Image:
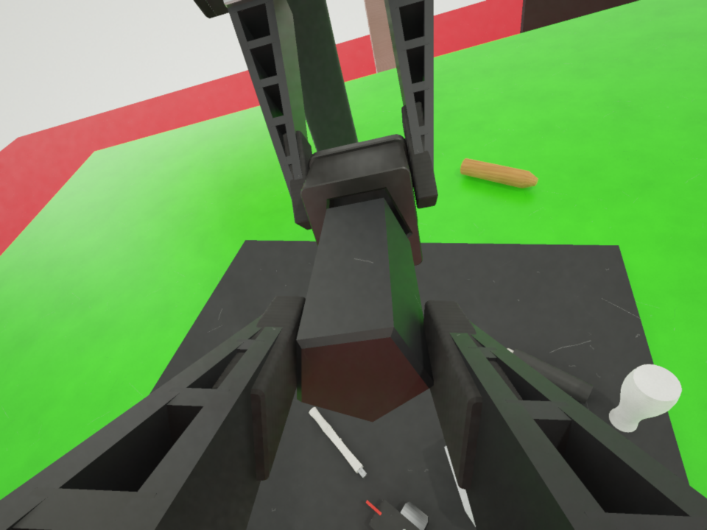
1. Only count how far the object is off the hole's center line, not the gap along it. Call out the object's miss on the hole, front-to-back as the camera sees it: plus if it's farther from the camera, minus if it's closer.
-1.7 mm

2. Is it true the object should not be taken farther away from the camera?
No

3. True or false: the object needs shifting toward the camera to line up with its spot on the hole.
False
